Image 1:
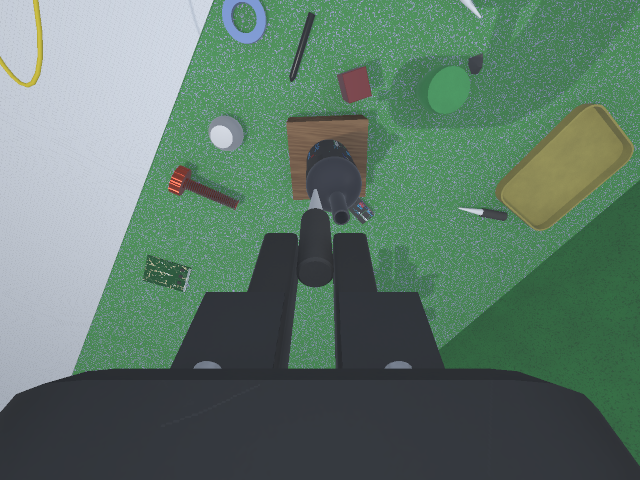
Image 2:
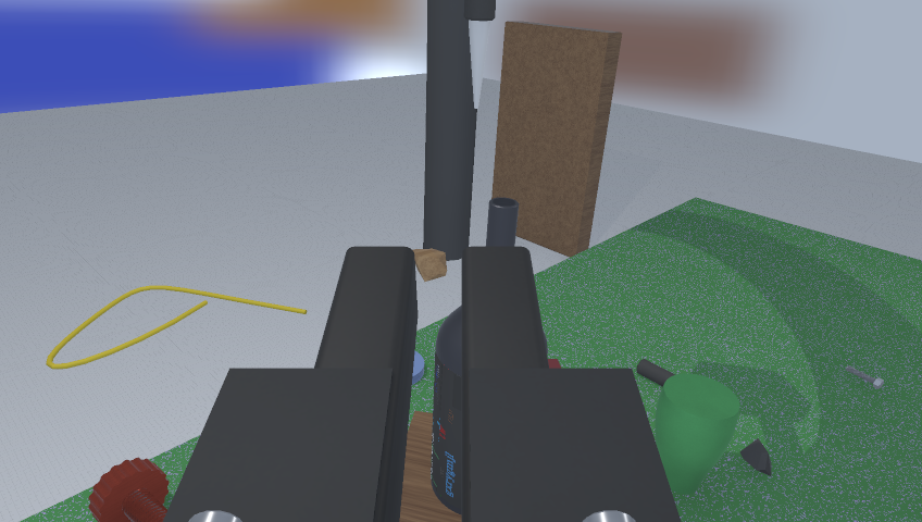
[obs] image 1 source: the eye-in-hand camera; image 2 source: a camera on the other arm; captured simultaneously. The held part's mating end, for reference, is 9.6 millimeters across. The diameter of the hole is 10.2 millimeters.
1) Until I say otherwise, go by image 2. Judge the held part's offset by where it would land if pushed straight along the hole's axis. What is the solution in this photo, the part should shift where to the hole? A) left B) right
B
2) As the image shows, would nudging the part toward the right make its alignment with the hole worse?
No
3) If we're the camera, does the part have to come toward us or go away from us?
toward us
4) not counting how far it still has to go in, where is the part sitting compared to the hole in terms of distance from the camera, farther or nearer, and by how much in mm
farther, 35.1 mm
